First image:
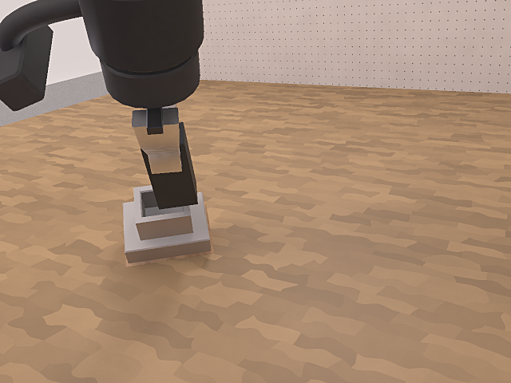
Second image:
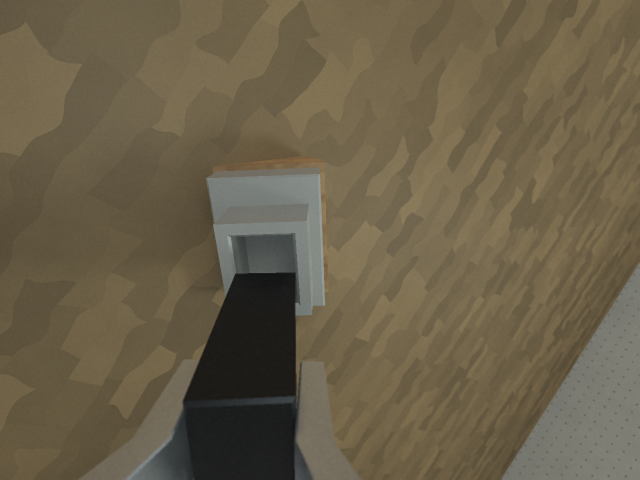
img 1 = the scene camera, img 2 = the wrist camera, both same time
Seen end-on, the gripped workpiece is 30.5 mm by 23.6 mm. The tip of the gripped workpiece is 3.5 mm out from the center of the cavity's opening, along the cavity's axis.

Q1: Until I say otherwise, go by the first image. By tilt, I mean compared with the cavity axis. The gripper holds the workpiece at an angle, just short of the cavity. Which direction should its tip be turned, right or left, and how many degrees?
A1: Left, 3 degrees
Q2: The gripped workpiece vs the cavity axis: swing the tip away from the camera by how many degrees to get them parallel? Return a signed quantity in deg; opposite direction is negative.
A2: 5
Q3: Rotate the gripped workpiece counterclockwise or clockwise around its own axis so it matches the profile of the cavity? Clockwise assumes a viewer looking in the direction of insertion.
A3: Counterclockwise
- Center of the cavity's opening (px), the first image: [161, 201]
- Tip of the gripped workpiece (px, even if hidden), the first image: [178, 196]
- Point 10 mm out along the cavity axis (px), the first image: [159, 193]
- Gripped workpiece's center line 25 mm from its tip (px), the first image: [172, 174]
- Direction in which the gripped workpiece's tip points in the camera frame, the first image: [0.07, 0.66, 0.74]
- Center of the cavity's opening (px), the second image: [265, 272]
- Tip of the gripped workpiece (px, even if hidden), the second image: [267, 305]
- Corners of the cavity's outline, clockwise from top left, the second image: [230, 237], [292, 235], [297, 304], [240, 306]
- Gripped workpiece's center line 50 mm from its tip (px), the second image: [252, 399]
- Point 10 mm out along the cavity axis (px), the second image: [261, 284]
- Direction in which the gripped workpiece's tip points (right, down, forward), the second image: [-0.08, -0.32, 0.95]
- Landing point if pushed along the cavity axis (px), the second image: [268, 301]
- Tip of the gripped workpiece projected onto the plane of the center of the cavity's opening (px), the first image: [178, 199]
